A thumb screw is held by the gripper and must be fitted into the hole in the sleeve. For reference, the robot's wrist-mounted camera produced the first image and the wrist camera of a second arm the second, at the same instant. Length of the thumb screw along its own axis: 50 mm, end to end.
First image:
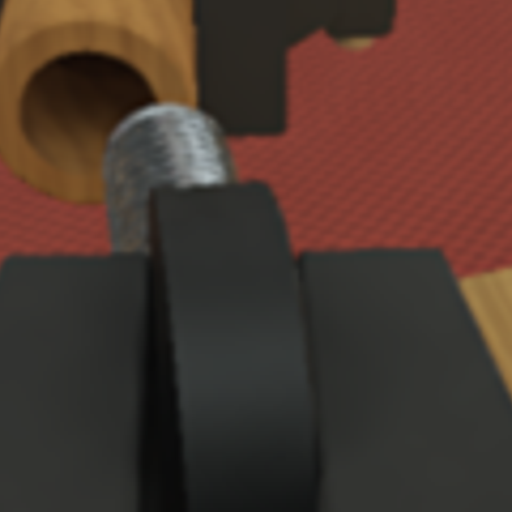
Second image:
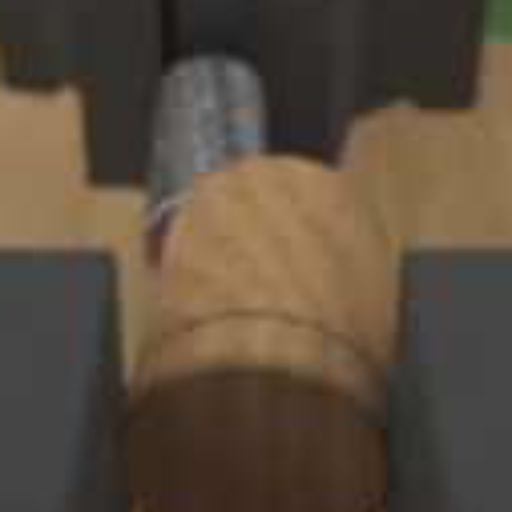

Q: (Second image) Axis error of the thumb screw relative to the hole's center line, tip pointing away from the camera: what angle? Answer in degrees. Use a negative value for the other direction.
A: -1
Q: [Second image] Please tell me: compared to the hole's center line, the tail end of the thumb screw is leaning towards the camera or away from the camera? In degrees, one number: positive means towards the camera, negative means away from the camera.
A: -1
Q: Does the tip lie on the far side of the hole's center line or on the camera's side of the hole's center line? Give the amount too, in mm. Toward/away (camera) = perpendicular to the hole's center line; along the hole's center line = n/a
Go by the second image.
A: 3 mm to the far side
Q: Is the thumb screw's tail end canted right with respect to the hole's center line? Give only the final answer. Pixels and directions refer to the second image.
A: no
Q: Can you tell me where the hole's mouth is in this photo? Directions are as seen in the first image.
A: (89, 115)
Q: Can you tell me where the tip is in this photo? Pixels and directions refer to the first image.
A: (166, 160)
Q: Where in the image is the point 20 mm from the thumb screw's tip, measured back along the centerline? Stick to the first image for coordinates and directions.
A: (193, 308)
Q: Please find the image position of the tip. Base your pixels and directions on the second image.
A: (205, 248)
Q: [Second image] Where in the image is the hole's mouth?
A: (278, 253)
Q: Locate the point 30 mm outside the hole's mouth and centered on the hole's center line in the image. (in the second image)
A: (300, 79)
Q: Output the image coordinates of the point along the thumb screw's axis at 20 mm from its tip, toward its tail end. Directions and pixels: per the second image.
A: (210, 130)
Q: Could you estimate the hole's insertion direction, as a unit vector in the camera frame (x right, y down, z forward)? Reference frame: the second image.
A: [-0.08, 0.56, -0.82]
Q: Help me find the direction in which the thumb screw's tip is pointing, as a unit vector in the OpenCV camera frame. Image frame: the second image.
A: [0.01, 0.56, -0.83]
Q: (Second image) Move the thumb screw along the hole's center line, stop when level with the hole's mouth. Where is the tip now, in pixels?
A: (199, 274)
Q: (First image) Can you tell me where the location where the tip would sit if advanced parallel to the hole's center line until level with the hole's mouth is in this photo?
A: (166, 138)
